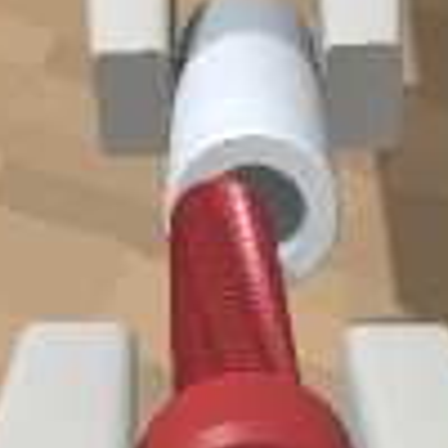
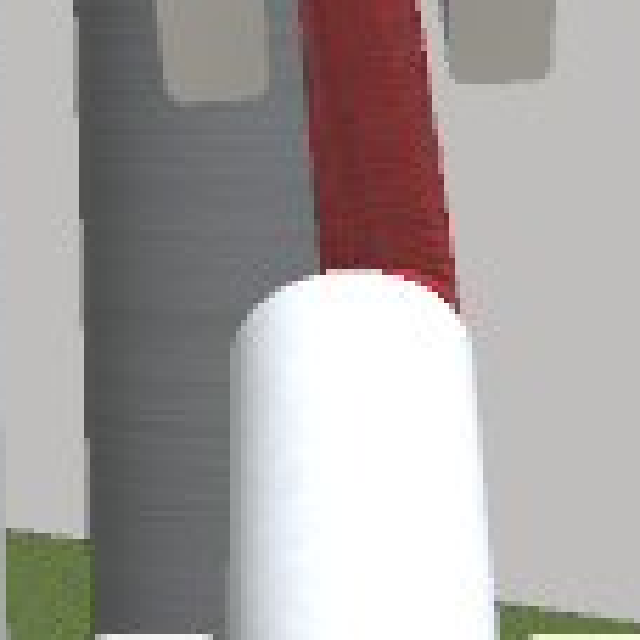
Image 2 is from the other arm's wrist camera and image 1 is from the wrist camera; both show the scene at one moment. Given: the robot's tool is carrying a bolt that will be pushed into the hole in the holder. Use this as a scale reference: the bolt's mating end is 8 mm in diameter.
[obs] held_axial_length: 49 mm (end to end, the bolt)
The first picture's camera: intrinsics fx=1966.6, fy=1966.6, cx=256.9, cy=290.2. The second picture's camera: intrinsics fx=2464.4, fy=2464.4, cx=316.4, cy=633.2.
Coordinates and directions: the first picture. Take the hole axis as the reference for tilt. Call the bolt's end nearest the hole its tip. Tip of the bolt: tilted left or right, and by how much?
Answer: Left by 2°
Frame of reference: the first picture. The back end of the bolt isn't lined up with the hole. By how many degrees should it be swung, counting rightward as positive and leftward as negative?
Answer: -2°
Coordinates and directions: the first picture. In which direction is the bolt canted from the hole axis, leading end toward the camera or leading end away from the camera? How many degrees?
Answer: 0°
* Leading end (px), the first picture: x=220, y=223
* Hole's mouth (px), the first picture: x=253, y=215
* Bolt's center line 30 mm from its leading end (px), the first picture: x=236, y=386
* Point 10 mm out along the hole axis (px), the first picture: x=255, y=260
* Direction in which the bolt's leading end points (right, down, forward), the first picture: [-0.05, -0.37, 0.93]
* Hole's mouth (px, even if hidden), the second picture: x=351, y=359
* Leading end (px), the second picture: x=394, y=329
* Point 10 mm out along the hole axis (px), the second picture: x=346, y=243
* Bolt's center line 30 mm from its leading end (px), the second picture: x=359, y=19
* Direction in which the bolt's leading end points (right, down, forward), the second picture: [0.05, 0.75, -0.66]
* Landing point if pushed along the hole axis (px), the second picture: x=395, y=356
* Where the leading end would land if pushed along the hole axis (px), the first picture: x=220, y=213
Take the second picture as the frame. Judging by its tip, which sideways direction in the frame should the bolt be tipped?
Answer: Left
